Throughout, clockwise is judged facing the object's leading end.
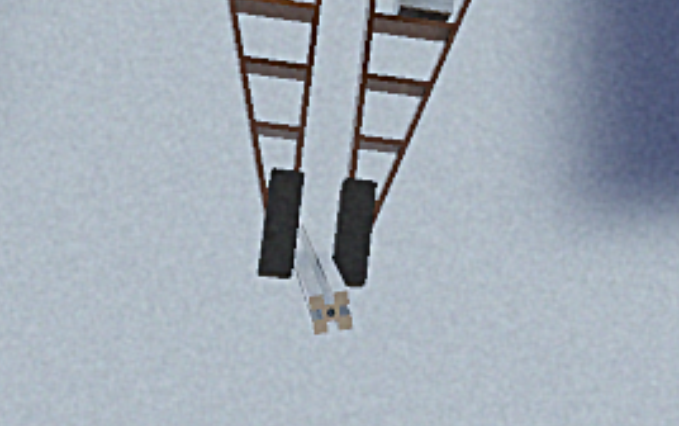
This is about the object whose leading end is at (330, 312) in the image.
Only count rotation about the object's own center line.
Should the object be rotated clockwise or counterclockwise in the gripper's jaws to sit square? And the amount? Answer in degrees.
16 deg clockwise
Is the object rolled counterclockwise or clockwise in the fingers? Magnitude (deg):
16 deg counterclockwise
